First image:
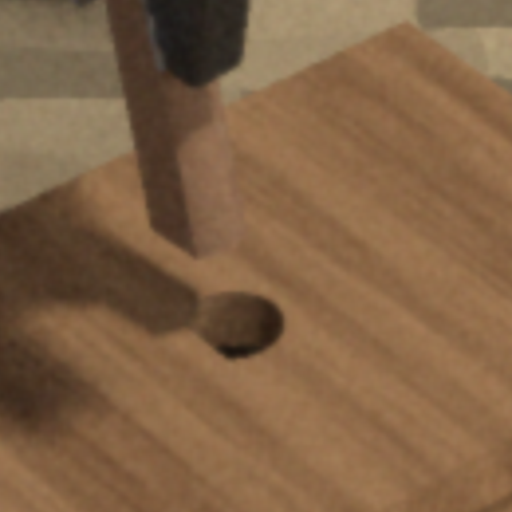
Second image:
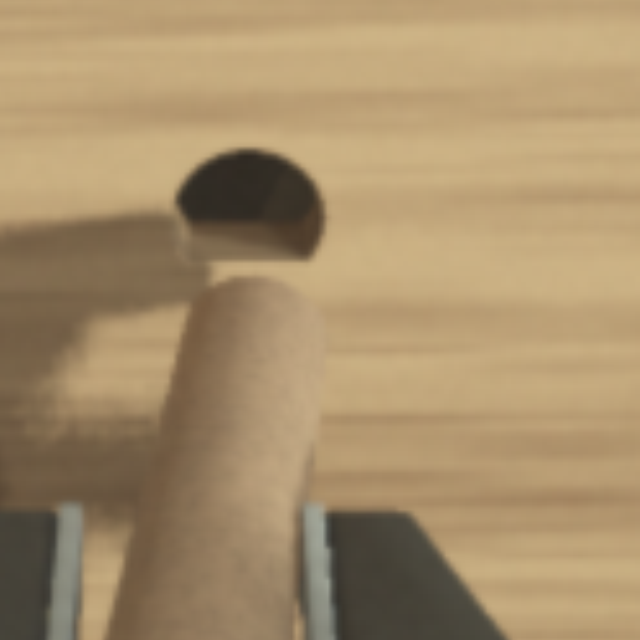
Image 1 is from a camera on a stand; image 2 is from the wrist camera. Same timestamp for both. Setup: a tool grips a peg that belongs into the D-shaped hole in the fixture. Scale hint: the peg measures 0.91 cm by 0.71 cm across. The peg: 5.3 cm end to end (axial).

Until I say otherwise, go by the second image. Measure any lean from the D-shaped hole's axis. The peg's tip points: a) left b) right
b
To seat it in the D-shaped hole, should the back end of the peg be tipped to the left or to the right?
right
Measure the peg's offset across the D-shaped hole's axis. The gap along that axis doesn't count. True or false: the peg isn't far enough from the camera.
False
